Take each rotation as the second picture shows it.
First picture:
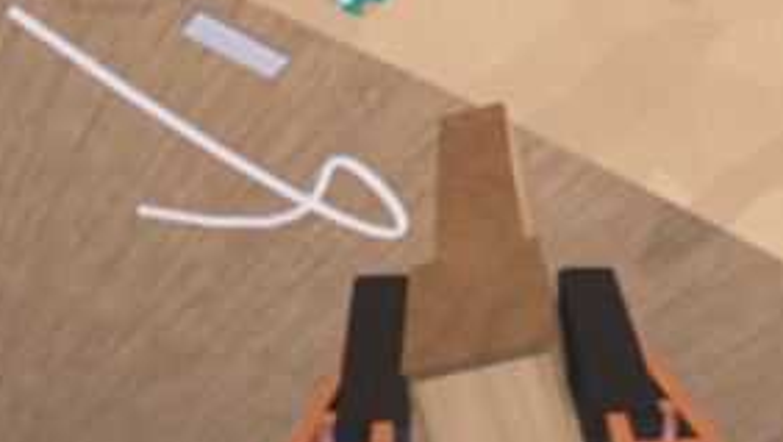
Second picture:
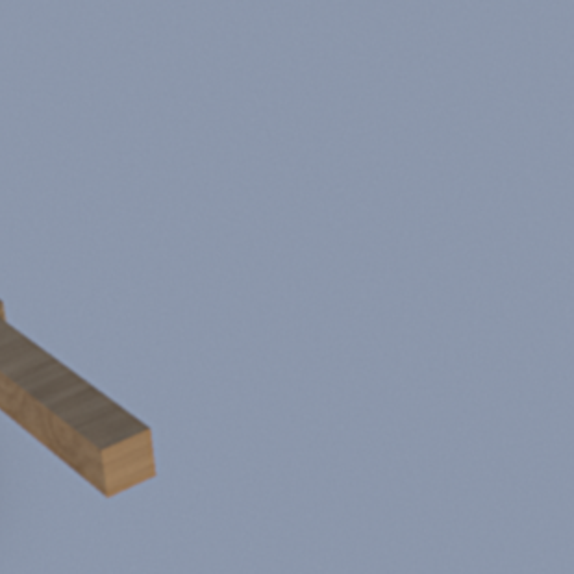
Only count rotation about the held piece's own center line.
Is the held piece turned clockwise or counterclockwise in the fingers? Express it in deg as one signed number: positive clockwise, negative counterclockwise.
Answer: 13.3

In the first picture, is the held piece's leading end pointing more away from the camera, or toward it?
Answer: away
